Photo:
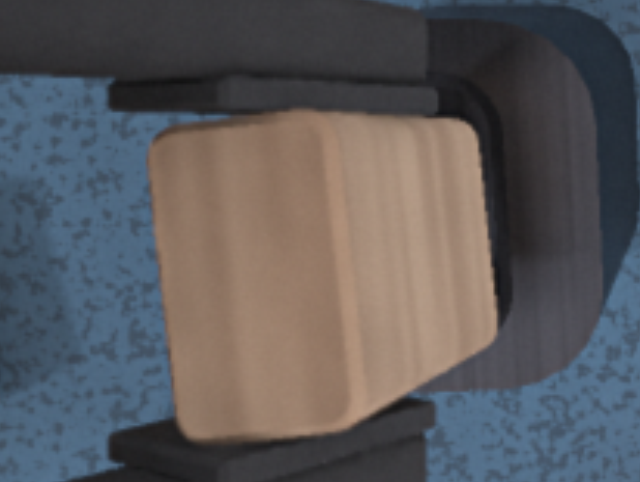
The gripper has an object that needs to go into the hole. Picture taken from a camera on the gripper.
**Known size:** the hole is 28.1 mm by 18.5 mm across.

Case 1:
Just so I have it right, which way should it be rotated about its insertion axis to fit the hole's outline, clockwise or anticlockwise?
Clockwise

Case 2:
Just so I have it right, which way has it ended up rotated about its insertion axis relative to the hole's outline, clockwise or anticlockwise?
Anticlockwise

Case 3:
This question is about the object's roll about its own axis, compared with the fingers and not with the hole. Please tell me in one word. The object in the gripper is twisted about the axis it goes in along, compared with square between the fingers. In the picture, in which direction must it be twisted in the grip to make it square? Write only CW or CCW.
CW

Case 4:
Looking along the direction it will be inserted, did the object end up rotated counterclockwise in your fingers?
Yes

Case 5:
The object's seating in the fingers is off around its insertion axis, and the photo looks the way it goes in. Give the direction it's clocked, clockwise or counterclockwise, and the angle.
counterclockwise, 6.3°

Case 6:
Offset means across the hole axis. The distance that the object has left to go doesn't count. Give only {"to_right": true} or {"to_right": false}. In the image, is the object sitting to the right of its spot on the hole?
{"to_right": true}

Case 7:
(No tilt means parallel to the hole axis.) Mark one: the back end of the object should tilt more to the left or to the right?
right

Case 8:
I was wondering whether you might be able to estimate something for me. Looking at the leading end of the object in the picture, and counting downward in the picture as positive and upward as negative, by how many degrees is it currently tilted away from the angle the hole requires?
+10.1°
